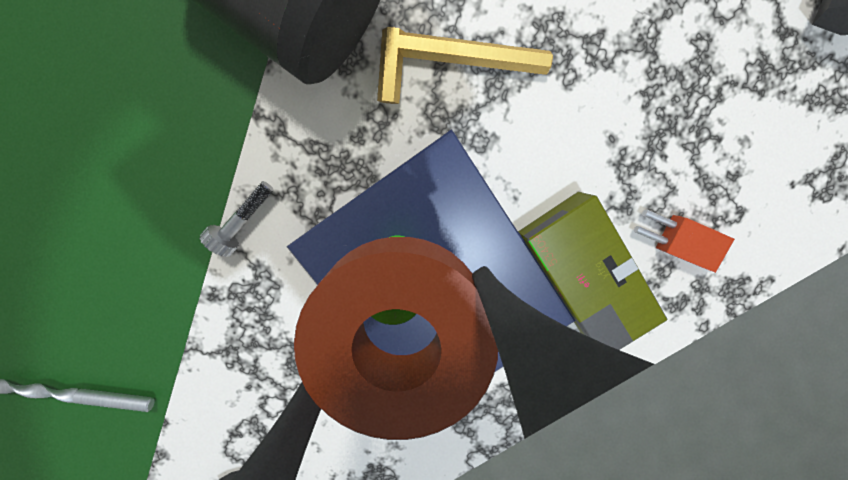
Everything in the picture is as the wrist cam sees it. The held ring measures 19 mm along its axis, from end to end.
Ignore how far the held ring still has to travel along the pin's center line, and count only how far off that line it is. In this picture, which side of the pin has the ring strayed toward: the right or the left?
It has strayed toward the right.
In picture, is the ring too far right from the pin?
Yes
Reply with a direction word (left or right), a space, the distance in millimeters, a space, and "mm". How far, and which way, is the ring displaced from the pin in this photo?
right 3.1 mm
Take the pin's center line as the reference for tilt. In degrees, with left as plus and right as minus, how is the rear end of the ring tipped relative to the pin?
+2°
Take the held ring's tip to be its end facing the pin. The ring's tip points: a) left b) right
b
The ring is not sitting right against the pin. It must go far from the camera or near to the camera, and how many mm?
Near to the camera, by 4.3 mm.
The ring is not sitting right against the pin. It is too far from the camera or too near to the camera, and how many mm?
Too far from the camera, by 4.3 mm.
